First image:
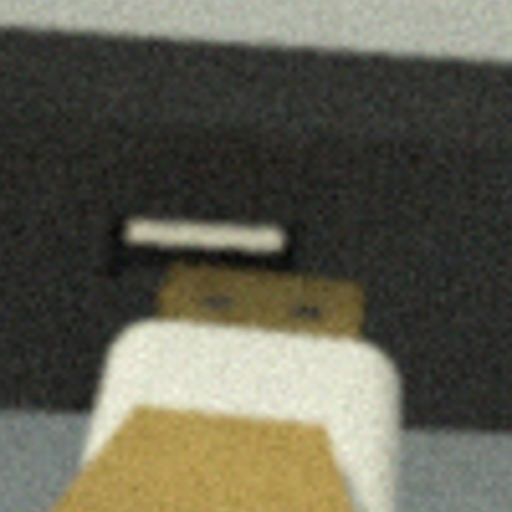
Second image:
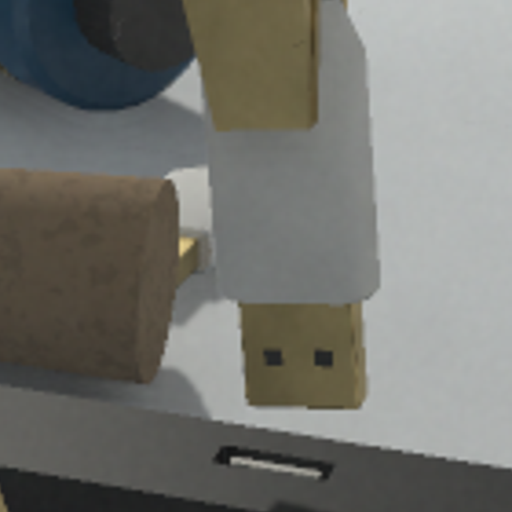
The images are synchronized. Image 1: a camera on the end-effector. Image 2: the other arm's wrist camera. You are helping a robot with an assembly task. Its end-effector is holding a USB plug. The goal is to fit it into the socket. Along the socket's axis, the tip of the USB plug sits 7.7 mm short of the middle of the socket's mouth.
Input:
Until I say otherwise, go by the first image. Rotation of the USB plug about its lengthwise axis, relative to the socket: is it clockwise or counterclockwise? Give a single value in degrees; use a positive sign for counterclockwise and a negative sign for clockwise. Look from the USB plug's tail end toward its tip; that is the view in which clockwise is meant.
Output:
0

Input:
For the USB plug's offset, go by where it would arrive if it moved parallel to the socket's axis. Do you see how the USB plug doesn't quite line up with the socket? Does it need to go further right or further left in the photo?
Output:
It needs to go further left.

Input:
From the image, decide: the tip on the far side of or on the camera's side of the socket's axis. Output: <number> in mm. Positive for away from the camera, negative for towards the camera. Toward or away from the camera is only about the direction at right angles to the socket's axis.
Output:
0.9

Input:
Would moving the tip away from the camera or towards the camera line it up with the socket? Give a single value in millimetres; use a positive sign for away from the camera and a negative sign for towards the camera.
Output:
-0.9

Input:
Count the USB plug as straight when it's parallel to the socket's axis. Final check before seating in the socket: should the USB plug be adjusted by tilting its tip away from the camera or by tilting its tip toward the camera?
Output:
It should be adjusted by tilting its tip 2° toward the camera.

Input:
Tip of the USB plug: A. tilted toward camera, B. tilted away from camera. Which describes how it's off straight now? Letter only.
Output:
B
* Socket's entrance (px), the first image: [205, 252]
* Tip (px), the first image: [264, 306]
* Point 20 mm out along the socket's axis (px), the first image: [226, 386]
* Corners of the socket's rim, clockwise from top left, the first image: [109, 211], [305, 222], [298, 293], [104, 282]
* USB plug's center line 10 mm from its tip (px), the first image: [255, 372]
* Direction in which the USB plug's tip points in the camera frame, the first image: [-0.01, -0.42, 0.91]
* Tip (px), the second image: [307, 401]
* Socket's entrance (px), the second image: [273, 463]
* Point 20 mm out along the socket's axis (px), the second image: [284, 286]
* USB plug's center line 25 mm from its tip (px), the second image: [290, 171]
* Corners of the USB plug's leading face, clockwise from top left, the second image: [256, 391], [368, 395], [359, 411], [245, 407]
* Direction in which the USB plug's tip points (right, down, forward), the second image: [0.11, 0.96, 0.27]
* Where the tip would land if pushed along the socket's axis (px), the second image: [302, 468]
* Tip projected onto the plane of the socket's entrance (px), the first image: [255, 257]
